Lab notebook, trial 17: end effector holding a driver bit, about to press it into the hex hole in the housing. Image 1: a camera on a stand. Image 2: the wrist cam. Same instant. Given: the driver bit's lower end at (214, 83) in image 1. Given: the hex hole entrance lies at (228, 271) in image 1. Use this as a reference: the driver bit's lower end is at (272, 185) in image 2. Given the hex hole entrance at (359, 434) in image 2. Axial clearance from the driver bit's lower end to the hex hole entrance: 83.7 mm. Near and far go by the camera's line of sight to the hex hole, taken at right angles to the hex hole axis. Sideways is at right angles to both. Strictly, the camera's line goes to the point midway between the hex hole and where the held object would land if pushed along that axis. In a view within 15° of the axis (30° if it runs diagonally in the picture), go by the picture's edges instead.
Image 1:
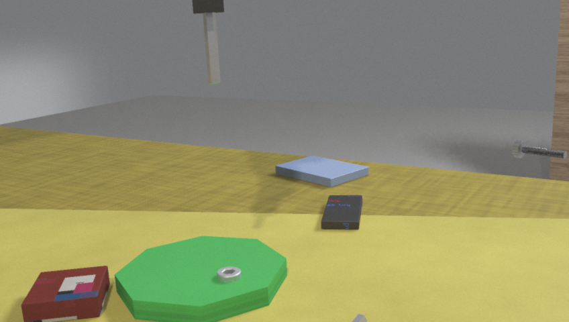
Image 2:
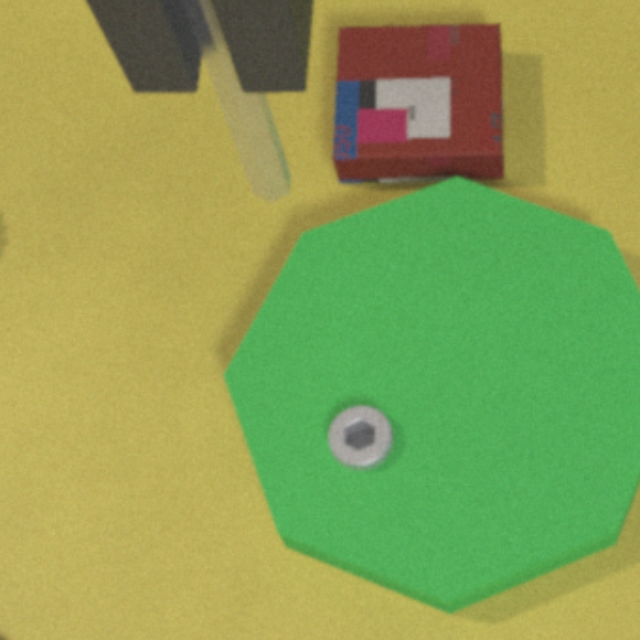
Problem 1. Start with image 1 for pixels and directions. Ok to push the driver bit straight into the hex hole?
Yes. It's lined up and straight, so slide it straight in.
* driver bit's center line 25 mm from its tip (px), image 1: (209, 21)
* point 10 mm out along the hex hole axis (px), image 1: (227, 250)
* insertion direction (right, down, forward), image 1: [0.05, 0.97, 0.24]
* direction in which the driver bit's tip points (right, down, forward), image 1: [0.05, 0.97, 0.24]
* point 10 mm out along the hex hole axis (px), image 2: (352, 412)
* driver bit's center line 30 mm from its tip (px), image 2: (221, 35)
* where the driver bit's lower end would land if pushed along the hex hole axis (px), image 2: (358, 434)
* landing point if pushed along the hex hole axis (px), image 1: (228, 271)
